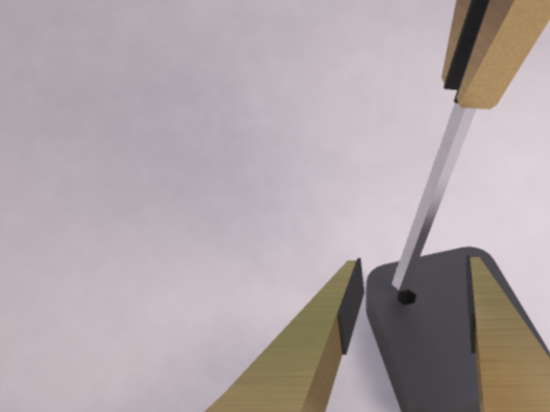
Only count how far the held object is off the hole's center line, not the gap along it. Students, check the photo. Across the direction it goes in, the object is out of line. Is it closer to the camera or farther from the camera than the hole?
Farther

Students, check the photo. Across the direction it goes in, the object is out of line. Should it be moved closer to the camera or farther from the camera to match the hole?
Closer

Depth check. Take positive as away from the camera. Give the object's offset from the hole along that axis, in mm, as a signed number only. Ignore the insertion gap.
+1.1

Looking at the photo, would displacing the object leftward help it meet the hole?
No

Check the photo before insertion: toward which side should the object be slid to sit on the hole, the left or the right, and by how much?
The right, 2.5 mm

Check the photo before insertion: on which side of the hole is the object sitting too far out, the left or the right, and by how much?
The left, 2.5 mm

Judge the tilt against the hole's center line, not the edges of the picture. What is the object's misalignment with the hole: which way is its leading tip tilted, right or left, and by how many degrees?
Left, 10.6 degrees

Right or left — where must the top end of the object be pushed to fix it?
It must be pushed to the left.

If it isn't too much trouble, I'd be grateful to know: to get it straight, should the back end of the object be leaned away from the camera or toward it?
Toward
